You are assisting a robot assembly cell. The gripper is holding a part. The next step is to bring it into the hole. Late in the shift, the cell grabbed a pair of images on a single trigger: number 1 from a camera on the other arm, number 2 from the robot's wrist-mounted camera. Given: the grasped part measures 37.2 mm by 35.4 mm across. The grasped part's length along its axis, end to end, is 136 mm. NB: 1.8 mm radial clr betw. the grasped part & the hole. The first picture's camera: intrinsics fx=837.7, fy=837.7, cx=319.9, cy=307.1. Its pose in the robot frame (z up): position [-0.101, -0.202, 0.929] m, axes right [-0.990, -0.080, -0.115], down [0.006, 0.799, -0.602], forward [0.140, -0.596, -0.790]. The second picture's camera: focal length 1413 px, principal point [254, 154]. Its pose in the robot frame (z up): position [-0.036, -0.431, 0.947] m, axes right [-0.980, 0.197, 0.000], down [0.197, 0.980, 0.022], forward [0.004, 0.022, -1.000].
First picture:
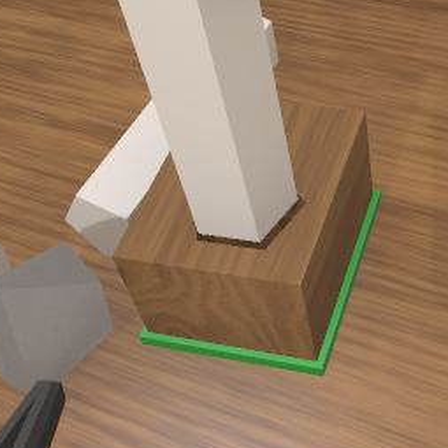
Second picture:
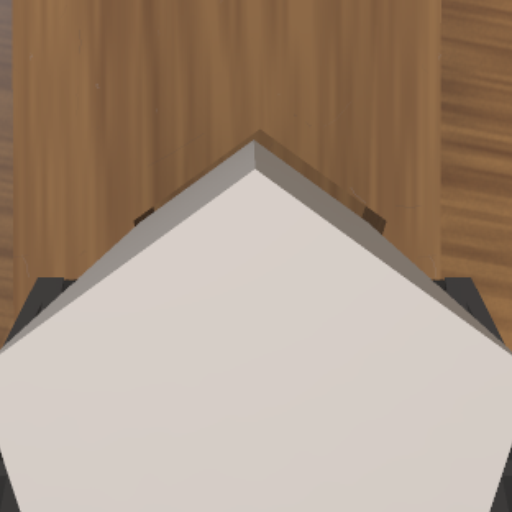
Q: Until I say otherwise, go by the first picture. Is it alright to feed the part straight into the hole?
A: Yes. It's lined up and straight, so slide it straight in.
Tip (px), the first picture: [243, 205]
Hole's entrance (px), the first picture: [246, 208]
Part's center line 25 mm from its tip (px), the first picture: [229, 153]
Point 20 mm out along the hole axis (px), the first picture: [235, 167]
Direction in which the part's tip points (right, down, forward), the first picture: [0.11, 0.60, 0.79]
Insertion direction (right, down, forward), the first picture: [0.12, 0.60, 0.79]
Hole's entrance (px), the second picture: [260, 262]
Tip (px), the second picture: [253, 259]
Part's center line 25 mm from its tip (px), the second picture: [253, 277]
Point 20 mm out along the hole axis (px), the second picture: [260, 275]
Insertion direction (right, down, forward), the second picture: [0.00, -0.02, 1.00]
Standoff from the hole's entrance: 1.2 mm
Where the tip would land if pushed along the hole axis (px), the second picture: [253, 259]
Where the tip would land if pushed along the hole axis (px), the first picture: [244, 207]
